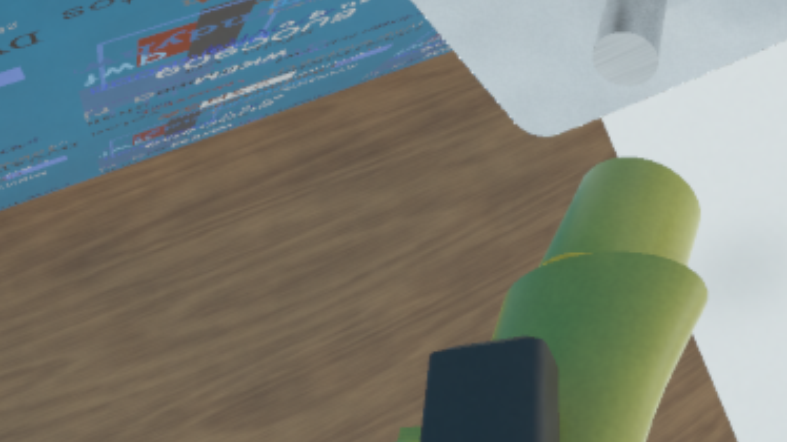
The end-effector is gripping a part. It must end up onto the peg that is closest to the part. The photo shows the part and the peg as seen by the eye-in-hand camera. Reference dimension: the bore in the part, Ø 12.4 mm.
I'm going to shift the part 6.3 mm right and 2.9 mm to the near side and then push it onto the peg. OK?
Not yet. That move goes the wrong way. Swing the part's back end 9 deg right and 6 deg to the far side, pivoting on its leading end. Shift the part 6.3 mm left and 2.9 mm to the near side. Then slide it straight on.
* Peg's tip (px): (625, 59)
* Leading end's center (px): (639, 206)
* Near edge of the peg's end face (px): (629, 32)
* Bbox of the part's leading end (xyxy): [579, 155, 701, 253]
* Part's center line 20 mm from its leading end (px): (602, 299)
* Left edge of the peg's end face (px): (592, 54)
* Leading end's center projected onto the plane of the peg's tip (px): (658, 78)
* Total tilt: 10 deg
